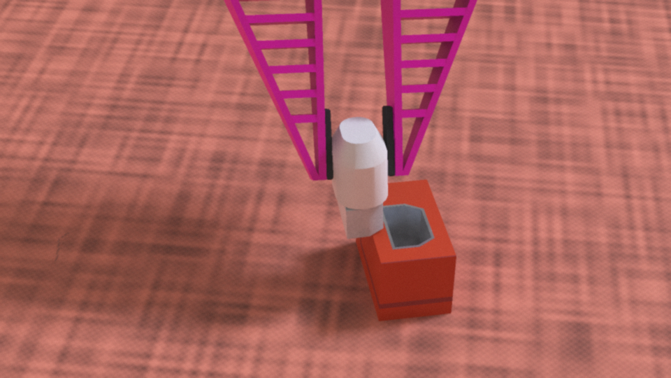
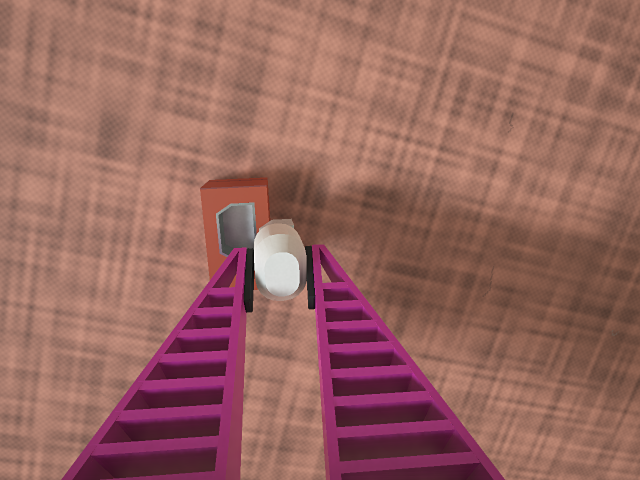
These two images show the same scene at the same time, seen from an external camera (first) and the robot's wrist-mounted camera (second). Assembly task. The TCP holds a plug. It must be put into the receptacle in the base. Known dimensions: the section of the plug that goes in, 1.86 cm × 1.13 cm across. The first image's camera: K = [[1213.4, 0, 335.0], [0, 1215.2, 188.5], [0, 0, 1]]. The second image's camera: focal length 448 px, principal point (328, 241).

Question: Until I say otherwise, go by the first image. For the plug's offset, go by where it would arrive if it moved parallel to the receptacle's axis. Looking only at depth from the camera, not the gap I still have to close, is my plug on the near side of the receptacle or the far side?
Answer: It's on the far side.
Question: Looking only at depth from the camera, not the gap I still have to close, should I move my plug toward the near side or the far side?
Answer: Toward the near side.
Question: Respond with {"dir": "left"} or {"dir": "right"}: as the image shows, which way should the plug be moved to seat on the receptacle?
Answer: {"dir": "right"}
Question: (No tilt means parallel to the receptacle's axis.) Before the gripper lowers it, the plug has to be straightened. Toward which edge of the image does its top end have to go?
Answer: Right
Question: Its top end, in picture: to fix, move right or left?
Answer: right
